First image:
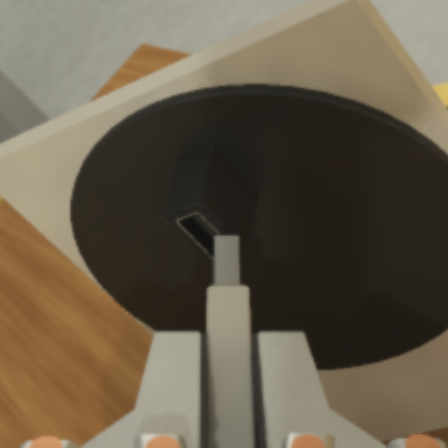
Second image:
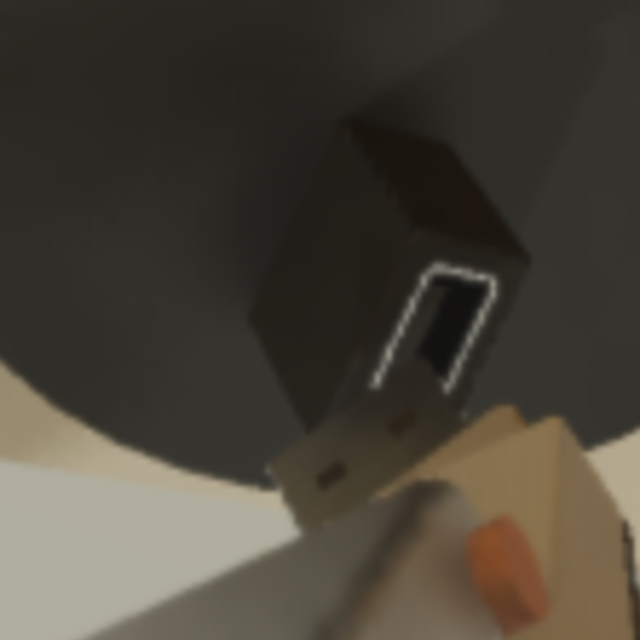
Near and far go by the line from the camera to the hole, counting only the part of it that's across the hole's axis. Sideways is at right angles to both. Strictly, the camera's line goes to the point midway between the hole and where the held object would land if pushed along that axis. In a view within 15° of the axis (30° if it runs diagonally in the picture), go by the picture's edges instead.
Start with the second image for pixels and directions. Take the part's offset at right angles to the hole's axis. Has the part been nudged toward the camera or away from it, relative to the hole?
Toward it
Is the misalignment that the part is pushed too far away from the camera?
No
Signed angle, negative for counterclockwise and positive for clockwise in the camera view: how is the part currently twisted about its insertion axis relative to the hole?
36.6°
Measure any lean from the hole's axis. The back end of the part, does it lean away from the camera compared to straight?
No
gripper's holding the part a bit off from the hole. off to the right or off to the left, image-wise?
to the left
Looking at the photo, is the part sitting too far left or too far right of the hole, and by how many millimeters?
Too far left, 6.1 mm
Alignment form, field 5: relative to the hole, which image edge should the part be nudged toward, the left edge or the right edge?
Right edge
